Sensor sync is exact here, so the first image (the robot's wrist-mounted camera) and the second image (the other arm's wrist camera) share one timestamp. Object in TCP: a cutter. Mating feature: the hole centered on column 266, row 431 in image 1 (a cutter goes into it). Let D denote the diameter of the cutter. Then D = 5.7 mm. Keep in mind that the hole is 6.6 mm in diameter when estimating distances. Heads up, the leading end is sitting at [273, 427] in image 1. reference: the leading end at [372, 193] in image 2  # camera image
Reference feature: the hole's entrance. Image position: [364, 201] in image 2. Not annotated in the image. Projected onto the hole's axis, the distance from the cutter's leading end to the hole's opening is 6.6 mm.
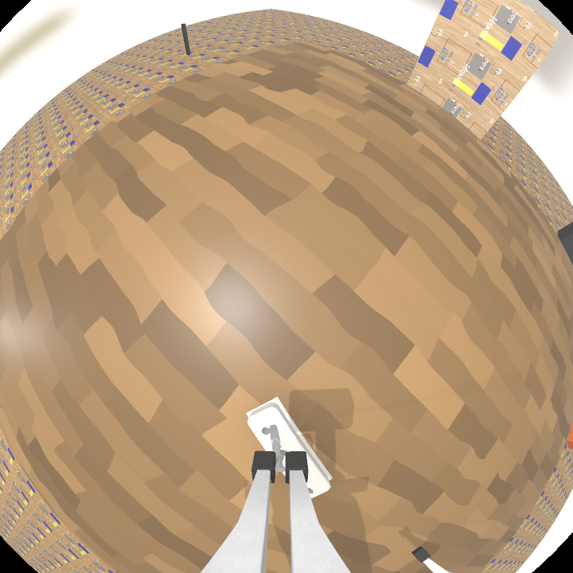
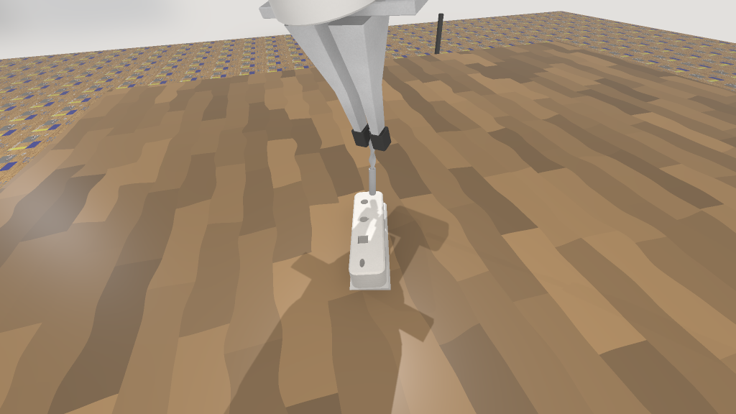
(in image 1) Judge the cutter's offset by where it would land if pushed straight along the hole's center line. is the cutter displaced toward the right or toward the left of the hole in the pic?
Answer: toward the right

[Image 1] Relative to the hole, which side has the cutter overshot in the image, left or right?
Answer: Right

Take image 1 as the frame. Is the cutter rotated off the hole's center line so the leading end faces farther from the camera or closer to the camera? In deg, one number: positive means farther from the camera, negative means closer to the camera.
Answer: +1

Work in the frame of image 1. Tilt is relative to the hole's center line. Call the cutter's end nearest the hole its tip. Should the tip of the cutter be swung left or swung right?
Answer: It should be swung right.

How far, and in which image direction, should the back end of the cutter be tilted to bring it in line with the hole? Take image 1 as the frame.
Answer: 6° to the left

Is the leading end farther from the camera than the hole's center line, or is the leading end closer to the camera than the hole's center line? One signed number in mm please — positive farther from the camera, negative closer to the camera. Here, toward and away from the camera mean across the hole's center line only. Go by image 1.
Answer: -6

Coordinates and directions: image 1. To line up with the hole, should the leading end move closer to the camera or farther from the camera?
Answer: farther
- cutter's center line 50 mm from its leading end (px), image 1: [279, 459]
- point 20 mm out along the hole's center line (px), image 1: [263, 441]
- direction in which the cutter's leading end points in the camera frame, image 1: [-0.11, 0.24, 0.97]
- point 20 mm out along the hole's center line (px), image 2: [361, 183]
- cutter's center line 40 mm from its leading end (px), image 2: [372, 155]
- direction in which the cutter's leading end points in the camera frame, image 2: [0.01, 0.73, 0.68]
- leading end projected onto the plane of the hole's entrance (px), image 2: [373, 199]
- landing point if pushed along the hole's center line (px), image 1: [273, 424]
